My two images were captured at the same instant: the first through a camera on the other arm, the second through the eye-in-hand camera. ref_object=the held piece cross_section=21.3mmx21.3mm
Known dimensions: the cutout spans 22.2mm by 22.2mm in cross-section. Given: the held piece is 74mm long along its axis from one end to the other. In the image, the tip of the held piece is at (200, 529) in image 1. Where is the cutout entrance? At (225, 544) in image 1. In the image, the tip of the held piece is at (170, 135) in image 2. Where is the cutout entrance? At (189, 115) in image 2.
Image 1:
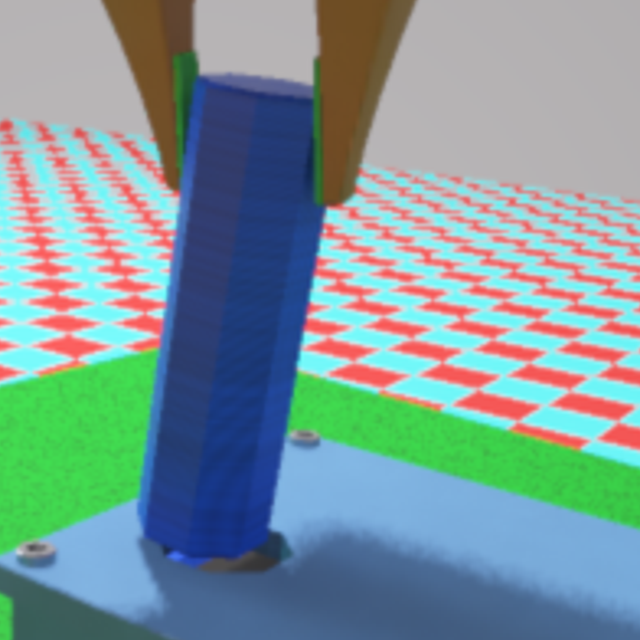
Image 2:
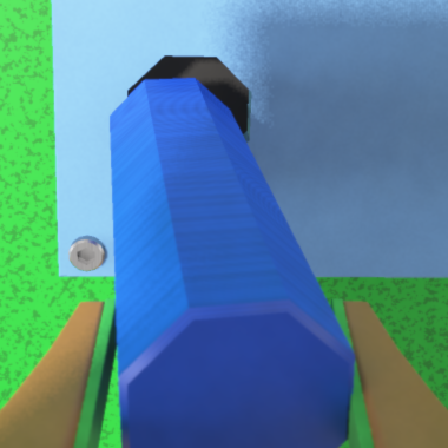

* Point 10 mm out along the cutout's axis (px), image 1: (229, 489)
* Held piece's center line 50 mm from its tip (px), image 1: (245, 244)
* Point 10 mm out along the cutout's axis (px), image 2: (189, 134)
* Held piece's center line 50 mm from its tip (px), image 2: (205, 276)
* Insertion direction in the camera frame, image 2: [-0.05, -0.27, 0.96]
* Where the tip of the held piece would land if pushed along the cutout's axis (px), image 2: (170, 130)
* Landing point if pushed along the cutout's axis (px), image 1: (199, 543)
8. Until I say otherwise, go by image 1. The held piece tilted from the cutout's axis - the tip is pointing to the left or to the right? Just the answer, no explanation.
Left
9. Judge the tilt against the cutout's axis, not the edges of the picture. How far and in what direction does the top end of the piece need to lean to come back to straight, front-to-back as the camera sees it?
3° away from the camera
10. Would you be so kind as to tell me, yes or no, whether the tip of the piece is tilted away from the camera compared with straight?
Yes
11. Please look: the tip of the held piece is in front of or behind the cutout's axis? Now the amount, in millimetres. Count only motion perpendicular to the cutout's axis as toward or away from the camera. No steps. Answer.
In front, 0.5 mm
